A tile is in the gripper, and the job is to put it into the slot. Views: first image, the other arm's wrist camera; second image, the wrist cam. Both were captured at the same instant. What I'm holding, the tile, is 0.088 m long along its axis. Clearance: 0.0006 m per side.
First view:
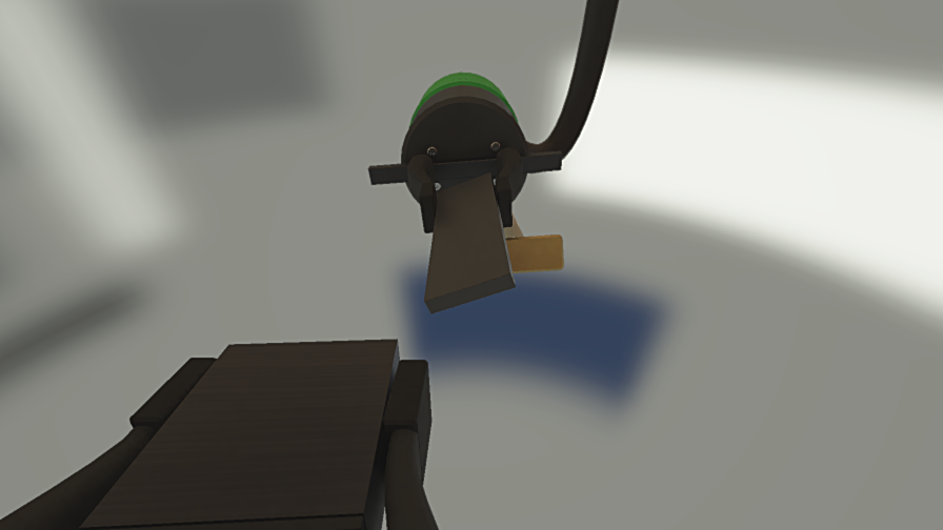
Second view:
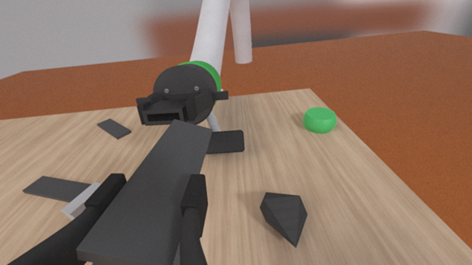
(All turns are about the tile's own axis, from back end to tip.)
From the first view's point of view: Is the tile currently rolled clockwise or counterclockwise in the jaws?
counterclockwise

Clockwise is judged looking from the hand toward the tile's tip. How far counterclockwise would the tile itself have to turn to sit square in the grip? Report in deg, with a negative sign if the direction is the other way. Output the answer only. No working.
17
